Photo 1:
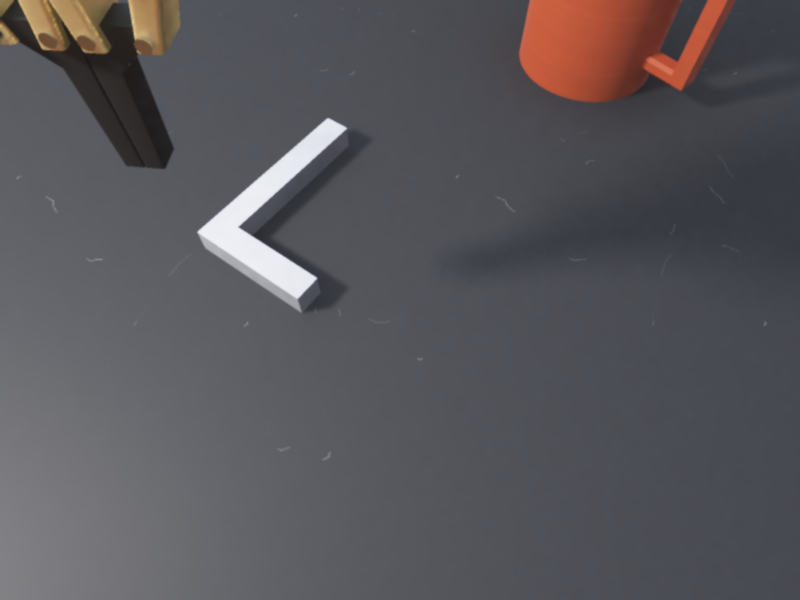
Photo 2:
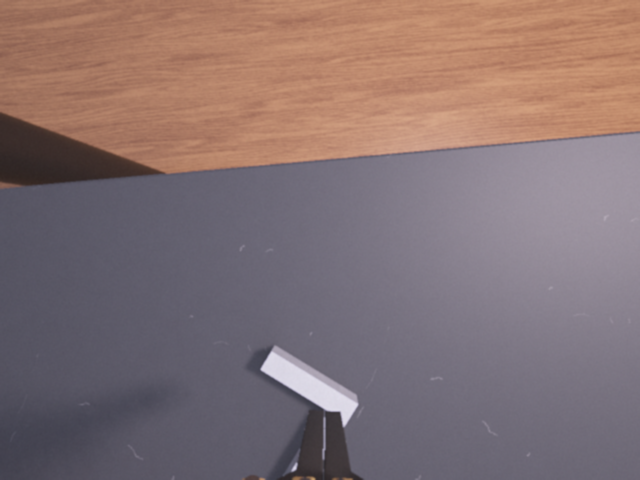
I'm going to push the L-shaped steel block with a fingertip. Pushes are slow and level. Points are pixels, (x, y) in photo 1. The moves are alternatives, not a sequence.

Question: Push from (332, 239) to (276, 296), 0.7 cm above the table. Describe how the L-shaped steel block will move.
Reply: It slides, and turns clockwise by about 20° (seen from above).

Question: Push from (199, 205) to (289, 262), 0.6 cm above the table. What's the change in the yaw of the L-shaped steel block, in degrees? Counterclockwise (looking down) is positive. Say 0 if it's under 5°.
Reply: 42

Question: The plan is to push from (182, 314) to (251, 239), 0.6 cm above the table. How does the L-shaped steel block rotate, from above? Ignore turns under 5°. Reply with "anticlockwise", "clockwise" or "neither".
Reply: neither

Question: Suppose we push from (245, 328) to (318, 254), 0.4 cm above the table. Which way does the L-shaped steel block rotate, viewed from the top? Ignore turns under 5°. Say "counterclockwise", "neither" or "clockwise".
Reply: counterclockwise

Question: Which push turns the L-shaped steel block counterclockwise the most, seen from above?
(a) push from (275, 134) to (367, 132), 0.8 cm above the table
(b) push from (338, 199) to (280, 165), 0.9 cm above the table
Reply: (b)
